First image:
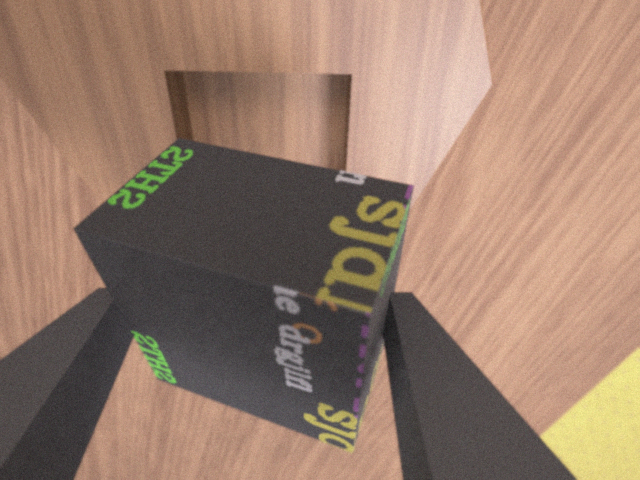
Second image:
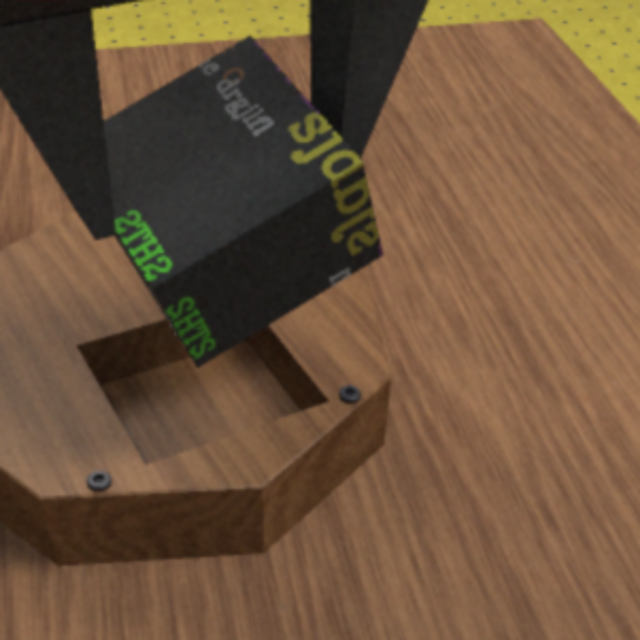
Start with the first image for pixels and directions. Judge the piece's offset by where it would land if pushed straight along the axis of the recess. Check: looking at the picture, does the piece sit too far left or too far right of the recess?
Too far right
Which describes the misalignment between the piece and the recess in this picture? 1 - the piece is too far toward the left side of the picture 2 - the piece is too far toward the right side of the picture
2
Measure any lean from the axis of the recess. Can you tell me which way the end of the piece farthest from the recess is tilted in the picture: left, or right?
Left
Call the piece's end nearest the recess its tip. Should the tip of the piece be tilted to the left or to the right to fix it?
The tip should be tilted to the left.
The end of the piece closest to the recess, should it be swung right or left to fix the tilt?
It should be swung left.
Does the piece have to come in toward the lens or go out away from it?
in
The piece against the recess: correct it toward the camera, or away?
toward the camera
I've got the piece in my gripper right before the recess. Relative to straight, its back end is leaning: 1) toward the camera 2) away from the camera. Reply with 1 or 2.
2
